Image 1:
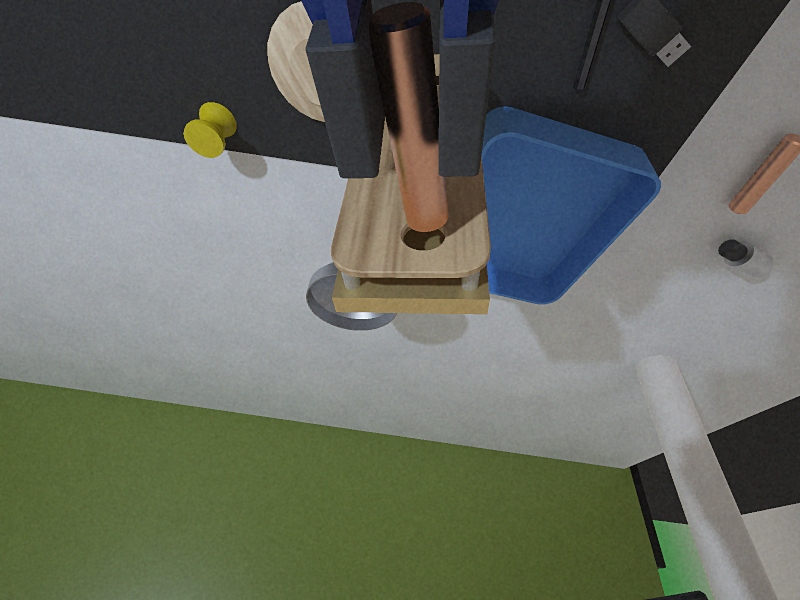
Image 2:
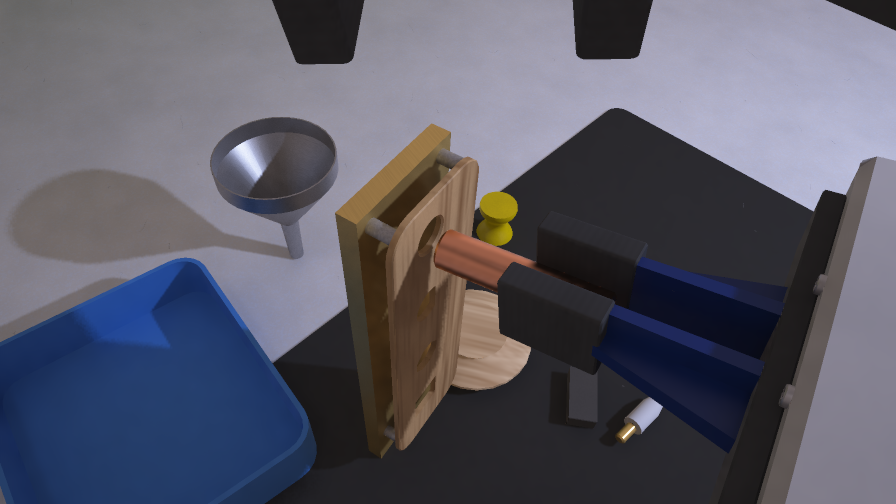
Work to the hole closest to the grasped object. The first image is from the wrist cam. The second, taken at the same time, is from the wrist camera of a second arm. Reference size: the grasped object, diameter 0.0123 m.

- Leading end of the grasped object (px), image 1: (427,219)
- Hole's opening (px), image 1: (423,234)
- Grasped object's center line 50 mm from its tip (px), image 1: (399,25)
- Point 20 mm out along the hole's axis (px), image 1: (422,176)
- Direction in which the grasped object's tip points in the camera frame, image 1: [0.16, 0.60, 0.79]
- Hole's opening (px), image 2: (431,236)
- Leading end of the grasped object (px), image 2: (441,247)
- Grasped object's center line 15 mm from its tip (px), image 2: (487,265)
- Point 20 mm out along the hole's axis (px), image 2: (488,265)
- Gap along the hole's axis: 4.5 mm
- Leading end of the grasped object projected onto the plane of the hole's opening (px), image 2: (428,240)
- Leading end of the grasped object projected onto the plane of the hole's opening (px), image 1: (427,231)

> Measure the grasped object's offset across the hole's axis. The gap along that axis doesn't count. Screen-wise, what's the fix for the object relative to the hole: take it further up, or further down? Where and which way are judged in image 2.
Take it further up on the screen.

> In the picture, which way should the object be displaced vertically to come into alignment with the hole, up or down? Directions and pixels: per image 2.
Up

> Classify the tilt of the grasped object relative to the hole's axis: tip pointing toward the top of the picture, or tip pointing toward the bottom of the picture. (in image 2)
Down

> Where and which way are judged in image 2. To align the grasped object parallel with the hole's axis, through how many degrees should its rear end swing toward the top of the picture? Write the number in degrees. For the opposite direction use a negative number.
-6

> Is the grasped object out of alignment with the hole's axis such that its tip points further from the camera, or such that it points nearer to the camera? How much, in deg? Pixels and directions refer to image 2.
Nearer, 2 degrees

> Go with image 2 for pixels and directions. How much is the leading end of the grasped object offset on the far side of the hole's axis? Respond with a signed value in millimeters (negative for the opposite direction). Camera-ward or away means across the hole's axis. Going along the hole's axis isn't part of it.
+0.3

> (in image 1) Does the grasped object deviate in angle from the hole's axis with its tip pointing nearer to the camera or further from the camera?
Further
